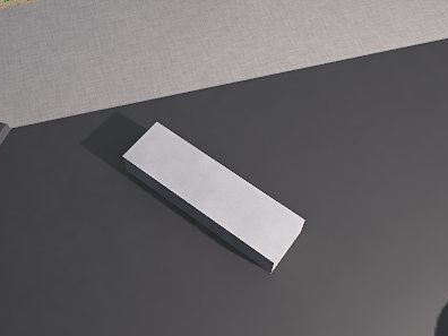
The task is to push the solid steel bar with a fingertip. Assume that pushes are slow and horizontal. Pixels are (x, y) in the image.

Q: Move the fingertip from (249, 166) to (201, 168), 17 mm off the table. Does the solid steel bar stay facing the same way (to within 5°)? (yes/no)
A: no
